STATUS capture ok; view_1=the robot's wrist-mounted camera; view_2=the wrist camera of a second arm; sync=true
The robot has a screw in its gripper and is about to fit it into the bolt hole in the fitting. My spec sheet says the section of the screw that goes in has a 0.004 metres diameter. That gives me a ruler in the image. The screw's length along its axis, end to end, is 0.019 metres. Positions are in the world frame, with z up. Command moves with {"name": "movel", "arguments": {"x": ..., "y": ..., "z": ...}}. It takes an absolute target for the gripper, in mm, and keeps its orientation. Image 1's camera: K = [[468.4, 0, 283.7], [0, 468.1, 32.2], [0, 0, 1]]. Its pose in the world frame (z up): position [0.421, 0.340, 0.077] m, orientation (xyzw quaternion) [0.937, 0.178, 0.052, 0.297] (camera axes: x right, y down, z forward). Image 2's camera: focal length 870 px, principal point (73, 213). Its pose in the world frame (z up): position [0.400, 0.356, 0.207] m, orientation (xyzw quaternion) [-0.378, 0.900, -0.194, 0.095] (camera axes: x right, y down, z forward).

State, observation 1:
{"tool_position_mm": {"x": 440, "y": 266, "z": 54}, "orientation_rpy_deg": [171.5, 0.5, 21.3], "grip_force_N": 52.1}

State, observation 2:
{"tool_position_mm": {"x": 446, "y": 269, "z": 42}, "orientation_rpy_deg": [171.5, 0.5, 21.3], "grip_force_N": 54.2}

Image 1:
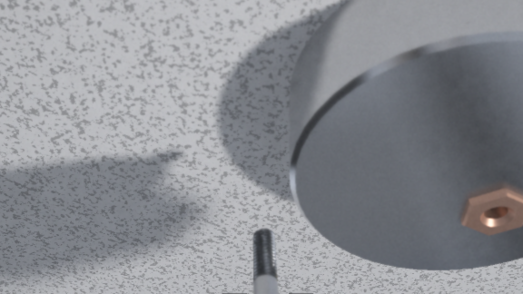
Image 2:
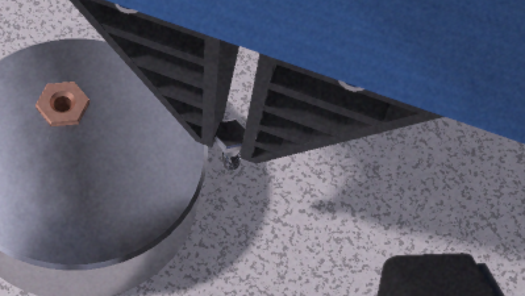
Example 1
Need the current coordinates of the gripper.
{"x": 446, "y": 269, "z": 42}
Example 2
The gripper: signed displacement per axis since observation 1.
{"x": 6, "y": 3, "z": -12}
